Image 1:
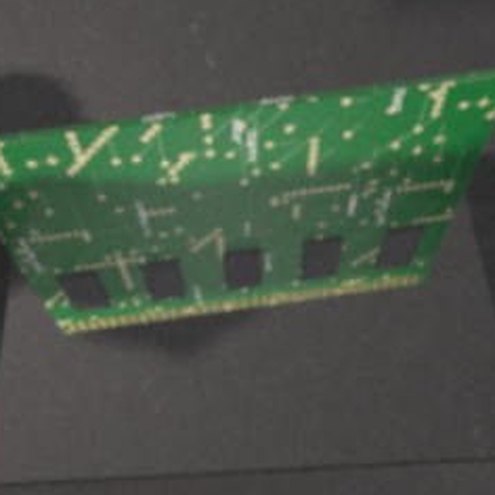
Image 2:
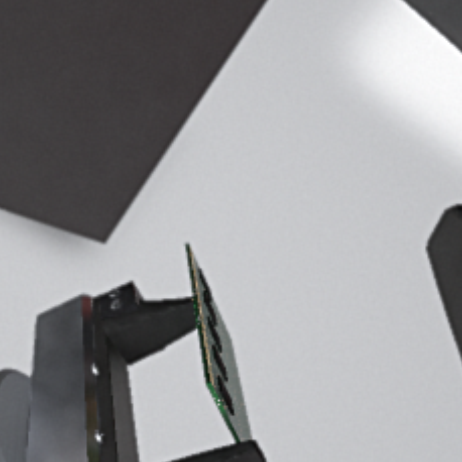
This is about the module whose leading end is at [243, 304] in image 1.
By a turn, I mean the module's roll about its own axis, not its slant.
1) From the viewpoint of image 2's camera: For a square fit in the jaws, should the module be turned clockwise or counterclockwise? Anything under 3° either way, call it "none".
Counterclockwise
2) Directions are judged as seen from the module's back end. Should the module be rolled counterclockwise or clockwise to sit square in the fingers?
Clockwise
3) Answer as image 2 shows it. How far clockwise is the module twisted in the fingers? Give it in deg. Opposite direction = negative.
5.0
